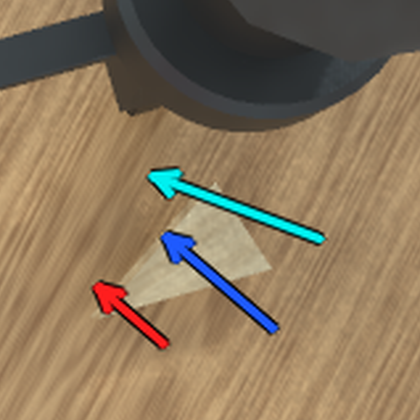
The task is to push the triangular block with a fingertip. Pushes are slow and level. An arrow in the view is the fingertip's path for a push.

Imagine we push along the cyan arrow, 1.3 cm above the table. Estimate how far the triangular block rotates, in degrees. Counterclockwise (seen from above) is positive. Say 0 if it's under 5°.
33

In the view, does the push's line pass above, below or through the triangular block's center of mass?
Above it

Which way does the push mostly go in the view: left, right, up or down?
left

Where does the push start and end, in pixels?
From (319, 238) to (154, 176)
